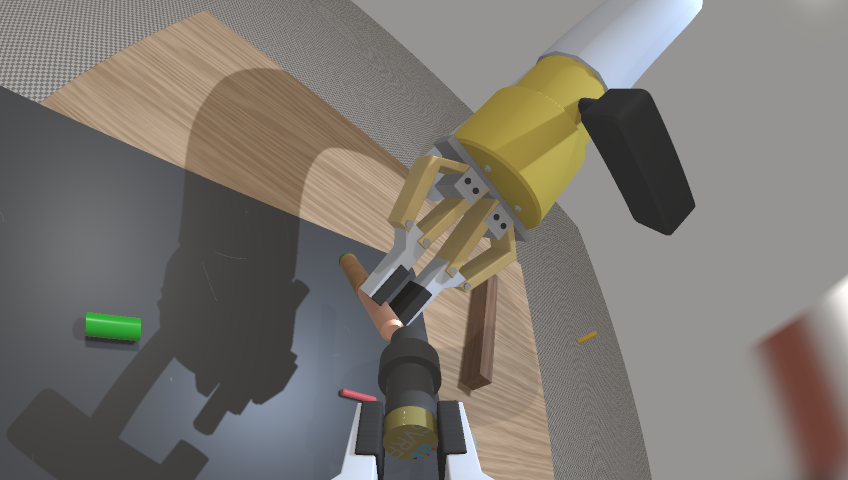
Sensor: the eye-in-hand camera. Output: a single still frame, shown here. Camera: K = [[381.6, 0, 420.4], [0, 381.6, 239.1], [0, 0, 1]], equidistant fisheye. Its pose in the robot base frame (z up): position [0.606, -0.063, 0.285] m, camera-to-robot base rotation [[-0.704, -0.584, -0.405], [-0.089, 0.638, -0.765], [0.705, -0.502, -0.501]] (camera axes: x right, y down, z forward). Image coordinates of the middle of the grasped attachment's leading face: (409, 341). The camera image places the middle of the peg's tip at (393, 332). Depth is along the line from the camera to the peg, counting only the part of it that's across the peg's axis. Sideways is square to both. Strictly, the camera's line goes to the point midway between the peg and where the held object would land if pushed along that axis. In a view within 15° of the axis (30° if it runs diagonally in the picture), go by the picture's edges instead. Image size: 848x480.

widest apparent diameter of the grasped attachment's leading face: 38 px
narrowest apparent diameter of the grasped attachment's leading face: 31 px
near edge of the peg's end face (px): (389, 326)
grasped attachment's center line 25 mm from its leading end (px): (409, 370)
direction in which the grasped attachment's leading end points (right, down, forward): [-0.03, -0.30, 0.95]
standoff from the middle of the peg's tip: 11.7 mm
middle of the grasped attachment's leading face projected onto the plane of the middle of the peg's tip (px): (402, 331)

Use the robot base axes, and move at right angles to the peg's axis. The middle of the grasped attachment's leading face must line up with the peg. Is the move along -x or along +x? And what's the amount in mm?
3.9 mm +x

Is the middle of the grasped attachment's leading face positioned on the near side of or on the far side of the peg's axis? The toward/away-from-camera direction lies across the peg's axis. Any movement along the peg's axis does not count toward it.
far side

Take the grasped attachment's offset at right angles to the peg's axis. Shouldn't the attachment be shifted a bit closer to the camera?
Yes

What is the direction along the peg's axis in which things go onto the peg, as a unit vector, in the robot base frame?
[0.00, -0.80, -0.59]

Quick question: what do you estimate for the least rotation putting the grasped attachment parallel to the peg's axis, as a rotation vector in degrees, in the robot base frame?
[15, -7, 9]

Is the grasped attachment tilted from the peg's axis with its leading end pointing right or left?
right

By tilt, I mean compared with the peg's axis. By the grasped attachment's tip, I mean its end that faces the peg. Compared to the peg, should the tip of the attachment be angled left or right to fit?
Left.

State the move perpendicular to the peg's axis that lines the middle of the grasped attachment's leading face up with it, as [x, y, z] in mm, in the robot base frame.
[3.9, 1.7, -2.3]
